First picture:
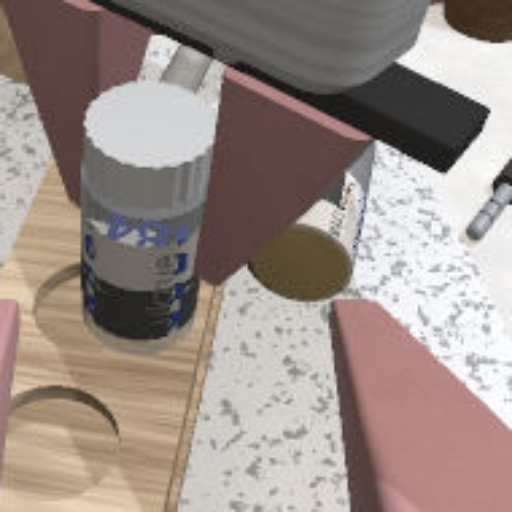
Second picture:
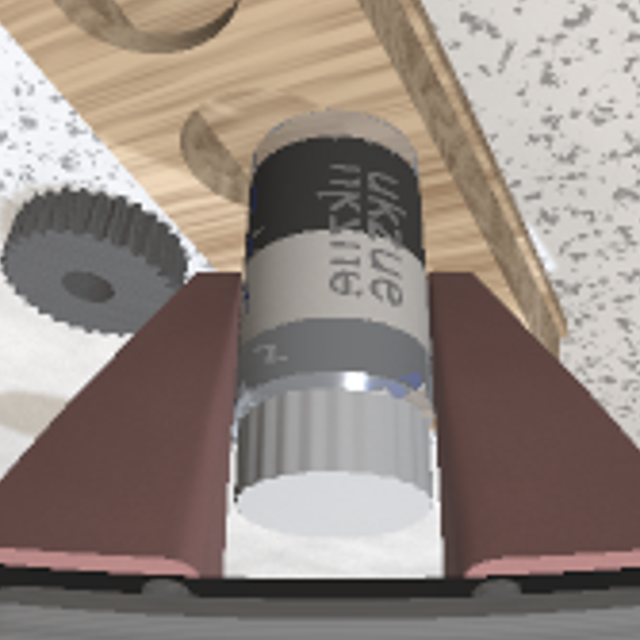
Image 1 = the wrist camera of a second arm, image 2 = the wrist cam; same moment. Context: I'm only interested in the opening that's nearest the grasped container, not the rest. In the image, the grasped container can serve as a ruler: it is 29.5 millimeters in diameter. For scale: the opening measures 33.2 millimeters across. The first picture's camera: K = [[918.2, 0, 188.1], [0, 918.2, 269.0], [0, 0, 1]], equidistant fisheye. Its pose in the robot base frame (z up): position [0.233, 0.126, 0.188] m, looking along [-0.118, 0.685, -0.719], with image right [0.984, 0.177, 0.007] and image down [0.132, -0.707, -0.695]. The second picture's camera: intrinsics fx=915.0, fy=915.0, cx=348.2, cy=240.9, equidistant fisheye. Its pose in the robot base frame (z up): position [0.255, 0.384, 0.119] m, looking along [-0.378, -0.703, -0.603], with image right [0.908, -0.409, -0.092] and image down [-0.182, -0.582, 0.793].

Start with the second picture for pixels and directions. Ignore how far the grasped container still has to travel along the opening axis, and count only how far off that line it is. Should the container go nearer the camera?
No
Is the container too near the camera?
Yes
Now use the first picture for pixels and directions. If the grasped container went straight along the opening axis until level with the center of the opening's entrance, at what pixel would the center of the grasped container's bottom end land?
[138, 319]
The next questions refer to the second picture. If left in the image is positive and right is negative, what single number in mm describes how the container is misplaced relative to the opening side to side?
-12.1 mm
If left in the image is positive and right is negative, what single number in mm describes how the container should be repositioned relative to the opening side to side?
+12.1 mm
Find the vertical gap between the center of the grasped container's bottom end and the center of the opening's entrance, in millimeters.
2.6 mm
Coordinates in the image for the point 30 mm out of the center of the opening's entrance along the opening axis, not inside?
[241, 289]
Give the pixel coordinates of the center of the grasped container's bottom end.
[335, 160]
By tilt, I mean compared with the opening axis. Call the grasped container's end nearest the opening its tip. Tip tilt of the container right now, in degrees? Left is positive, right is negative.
+6°
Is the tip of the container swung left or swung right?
It's swung left.
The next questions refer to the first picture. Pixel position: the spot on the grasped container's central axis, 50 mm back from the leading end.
[147, 173]
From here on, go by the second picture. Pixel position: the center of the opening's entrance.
[268, 155]
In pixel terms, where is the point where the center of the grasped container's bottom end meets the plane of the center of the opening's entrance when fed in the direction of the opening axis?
[336, 149]
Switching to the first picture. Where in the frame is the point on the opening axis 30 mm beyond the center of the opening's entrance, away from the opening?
[86, 222]
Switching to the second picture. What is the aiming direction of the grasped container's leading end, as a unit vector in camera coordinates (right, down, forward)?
[-0.01, -0.80, 0.60]
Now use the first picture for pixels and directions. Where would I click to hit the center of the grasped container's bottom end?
[138, 312]
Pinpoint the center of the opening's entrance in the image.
[94, 304]
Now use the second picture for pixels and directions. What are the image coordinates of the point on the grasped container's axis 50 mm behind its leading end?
[334, 414]
